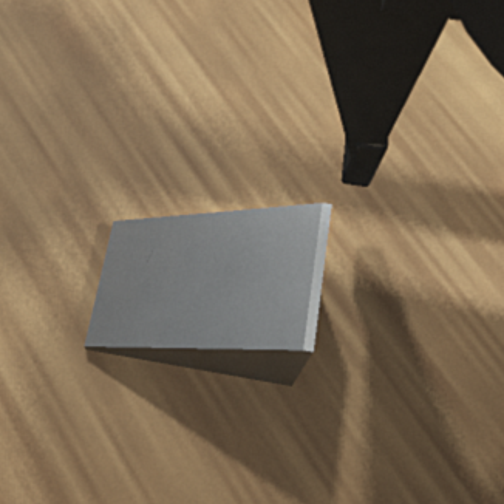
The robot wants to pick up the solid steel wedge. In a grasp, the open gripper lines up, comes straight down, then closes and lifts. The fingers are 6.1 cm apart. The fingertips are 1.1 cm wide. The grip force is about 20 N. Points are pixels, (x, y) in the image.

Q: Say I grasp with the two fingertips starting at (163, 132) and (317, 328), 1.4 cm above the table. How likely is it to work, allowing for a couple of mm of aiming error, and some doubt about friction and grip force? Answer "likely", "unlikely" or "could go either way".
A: unlikely
